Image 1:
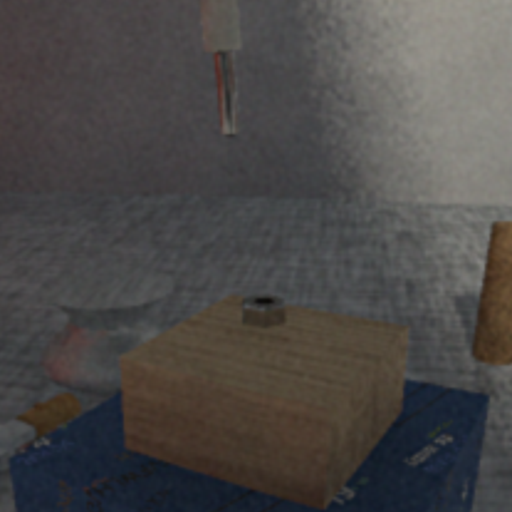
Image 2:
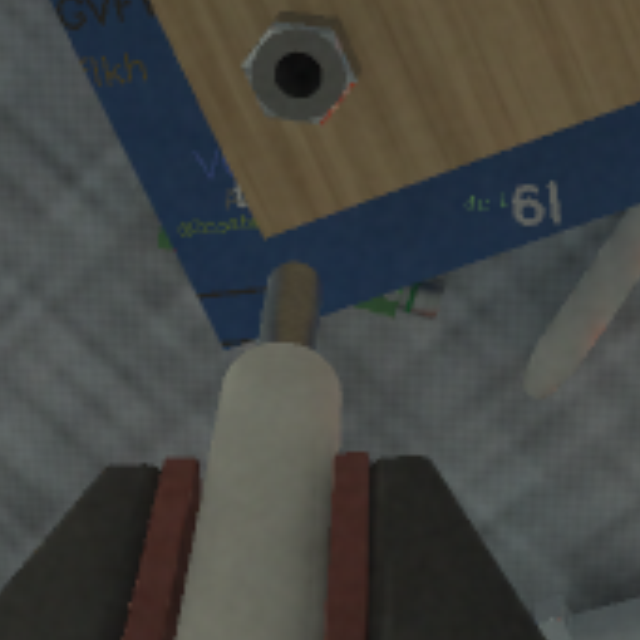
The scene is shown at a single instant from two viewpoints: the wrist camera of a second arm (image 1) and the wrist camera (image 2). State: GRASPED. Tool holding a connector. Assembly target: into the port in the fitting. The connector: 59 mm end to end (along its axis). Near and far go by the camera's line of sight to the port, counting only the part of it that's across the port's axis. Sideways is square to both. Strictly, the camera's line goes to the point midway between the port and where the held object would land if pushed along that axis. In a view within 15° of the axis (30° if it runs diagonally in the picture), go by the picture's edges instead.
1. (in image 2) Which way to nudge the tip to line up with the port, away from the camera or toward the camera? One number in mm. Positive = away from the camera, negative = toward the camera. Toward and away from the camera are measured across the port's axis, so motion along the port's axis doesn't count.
-1.9
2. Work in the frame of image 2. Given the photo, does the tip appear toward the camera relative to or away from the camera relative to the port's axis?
Away
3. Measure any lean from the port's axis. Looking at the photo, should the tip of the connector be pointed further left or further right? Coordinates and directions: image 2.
It should be pointed further right.
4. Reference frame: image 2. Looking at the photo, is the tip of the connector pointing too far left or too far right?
It's pointing too far left.
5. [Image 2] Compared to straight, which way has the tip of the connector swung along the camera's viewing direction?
Away from the camera
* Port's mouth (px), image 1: (264, 301)
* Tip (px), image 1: (231, 135)
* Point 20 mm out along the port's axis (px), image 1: (264, 211)
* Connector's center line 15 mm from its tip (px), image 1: (224, 63)
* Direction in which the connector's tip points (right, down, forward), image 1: [0.10, 0.95, 0.31]
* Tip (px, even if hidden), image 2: (294, 284)
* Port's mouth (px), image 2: (298, 75)
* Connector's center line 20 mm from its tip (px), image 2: (279, 411)
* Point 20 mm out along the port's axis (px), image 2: (258, 147)
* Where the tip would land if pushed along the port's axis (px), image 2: (357, 124)
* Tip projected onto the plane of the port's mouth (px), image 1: (231, 300)
